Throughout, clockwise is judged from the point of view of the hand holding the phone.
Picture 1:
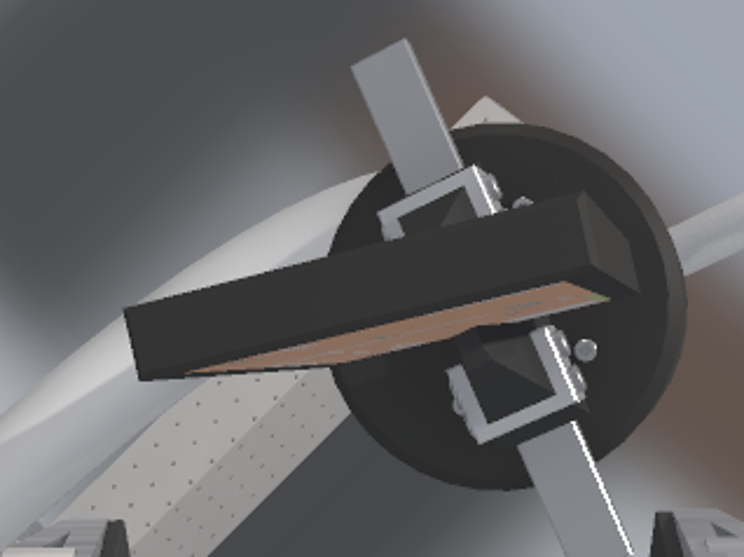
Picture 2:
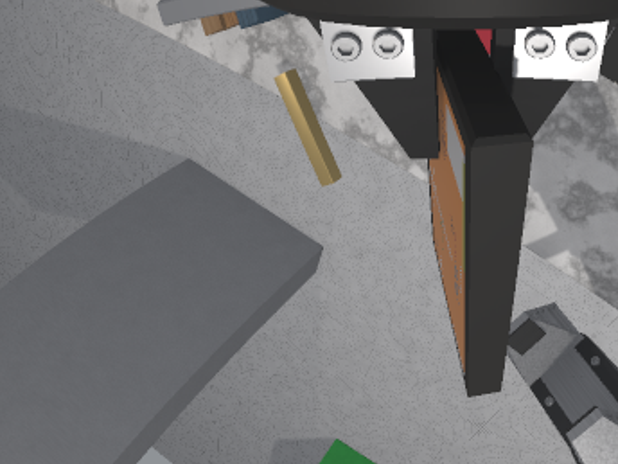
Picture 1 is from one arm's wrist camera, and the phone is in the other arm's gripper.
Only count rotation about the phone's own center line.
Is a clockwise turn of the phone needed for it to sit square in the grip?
yes
